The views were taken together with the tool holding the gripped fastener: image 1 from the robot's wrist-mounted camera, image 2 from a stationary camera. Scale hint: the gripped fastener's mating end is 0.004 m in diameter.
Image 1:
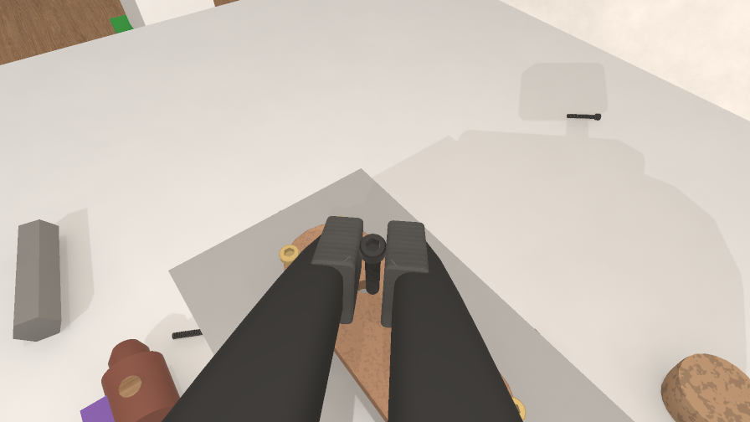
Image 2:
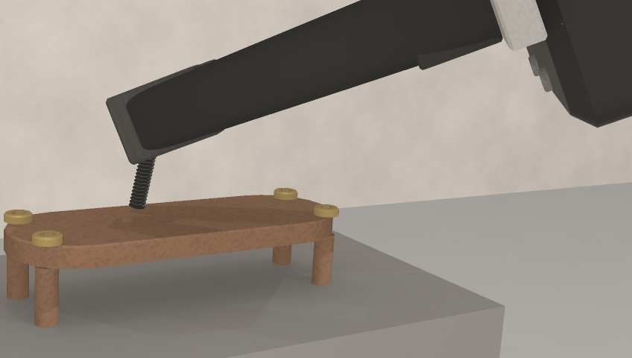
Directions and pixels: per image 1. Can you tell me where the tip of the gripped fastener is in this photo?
x=372, y=288
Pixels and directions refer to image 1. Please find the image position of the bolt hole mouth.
x=364, y=286
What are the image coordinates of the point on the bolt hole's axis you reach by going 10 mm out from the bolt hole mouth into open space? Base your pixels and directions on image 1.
x=364, y=268
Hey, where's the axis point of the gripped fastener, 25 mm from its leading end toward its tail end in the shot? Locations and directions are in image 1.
x=372, y=253
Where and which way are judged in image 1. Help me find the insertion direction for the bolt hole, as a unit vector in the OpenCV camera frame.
[-0.01, 0.65, 0.76]
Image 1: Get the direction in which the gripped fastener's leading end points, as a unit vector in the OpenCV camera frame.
[-0.01, 0.49, 0.87]
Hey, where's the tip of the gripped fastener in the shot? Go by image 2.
x=136, y=206
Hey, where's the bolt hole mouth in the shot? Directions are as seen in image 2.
x=124, y=219
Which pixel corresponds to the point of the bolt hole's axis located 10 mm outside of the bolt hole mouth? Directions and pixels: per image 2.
x=126, y=178
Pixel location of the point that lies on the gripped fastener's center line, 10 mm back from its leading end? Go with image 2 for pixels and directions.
x=145, y=166
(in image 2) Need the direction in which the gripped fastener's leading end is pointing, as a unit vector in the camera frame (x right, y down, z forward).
[-0.25, 0.94, 0.22]
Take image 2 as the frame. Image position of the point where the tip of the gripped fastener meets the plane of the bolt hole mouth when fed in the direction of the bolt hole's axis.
x=136, y=218
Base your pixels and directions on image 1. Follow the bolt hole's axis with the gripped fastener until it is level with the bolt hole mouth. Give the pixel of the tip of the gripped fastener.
x=372, y=293
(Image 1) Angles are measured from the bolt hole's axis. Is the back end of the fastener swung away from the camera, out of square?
No
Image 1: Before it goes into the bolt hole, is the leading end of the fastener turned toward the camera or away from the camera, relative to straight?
away
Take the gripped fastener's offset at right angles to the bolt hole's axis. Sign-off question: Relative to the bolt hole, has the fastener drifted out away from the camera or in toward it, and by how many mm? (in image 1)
In toward the camera, 2.2 mm
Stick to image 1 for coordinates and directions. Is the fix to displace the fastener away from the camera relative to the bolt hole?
Yes
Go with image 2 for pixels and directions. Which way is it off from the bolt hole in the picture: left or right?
Right
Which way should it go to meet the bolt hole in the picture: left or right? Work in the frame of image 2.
Left
